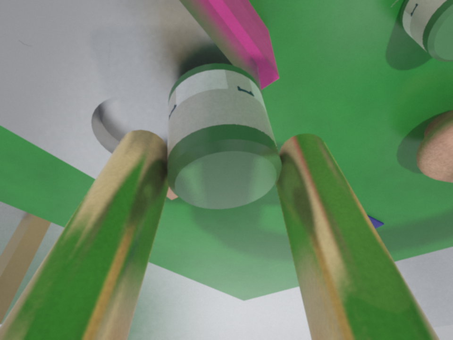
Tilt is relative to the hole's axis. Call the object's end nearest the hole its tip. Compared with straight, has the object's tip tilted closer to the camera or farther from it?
Closer to the camera.
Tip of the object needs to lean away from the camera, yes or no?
Yes
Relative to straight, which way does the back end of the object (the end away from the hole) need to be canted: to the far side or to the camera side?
Camera side
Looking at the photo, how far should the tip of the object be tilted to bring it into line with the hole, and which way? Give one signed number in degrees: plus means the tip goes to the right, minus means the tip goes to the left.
8°
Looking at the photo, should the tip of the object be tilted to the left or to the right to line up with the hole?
To the right.
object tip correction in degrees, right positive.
8
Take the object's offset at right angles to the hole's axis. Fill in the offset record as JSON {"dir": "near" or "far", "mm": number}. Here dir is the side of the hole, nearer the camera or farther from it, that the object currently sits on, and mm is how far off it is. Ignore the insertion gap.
{"dir": "near", "mm": 27.8}
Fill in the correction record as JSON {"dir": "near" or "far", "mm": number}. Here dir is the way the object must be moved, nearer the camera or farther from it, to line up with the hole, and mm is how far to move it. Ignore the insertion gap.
{"dir": "far", "mm": 27.8}
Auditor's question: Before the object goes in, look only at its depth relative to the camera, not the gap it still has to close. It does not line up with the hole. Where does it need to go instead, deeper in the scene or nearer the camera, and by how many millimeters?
Deeper in the scene, 27.8 mm
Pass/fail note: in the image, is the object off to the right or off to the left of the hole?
Off to the right
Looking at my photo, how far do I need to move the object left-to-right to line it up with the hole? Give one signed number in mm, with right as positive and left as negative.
-25.2 mm
